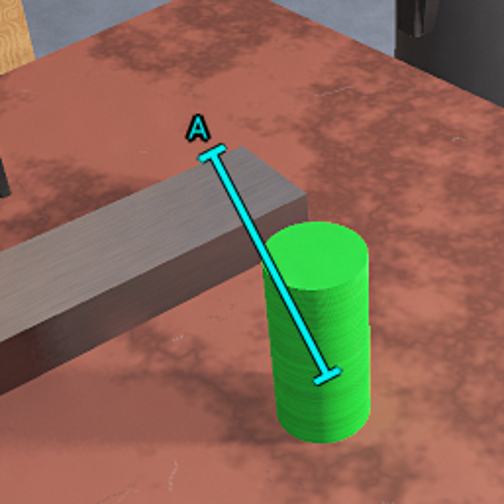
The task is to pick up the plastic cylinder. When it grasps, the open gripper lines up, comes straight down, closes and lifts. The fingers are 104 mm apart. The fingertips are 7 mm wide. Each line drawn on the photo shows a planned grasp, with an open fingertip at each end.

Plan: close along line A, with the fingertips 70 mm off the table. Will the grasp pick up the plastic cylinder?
No
